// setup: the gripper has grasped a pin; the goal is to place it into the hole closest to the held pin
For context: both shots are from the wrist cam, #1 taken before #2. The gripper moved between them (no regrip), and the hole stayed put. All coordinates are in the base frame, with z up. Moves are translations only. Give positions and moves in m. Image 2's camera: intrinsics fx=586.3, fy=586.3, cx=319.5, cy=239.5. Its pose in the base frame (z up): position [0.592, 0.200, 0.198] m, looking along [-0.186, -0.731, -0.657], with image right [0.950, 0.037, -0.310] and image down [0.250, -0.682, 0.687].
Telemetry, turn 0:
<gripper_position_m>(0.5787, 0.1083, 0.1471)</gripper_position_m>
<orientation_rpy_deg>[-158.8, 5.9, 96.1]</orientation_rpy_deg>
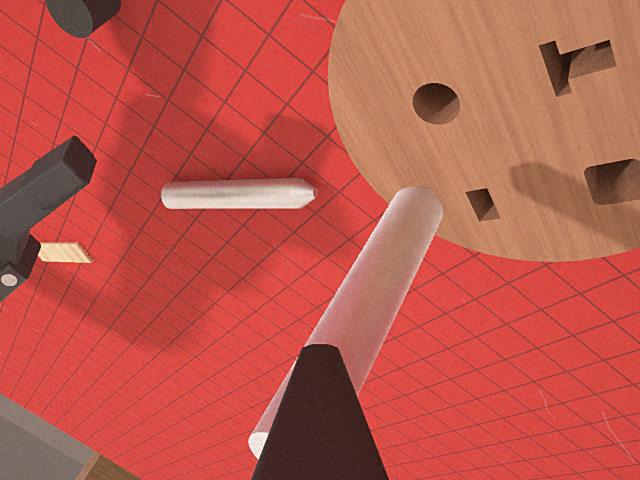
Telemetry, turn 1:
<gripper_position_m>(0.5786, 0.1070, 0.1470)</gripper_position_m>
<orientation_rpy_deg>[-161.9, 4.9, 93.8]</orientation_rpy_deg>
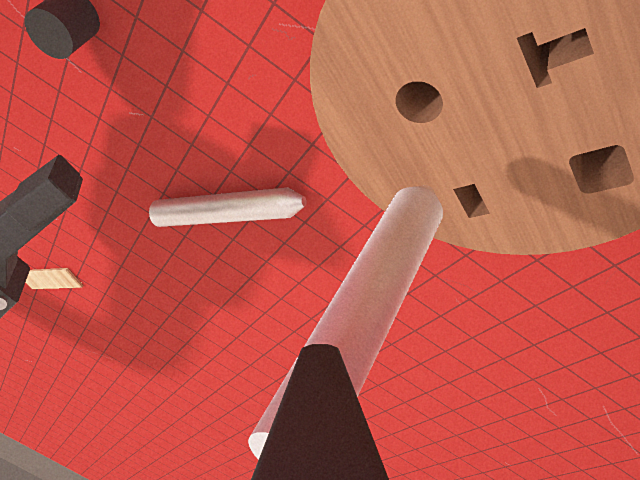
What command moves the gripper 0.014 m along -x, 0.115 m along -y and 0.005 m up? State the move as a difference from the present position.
(-0.0140, -0.1150, 0.0050)

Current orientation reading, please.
[-161.9, 4.9, 93.8]
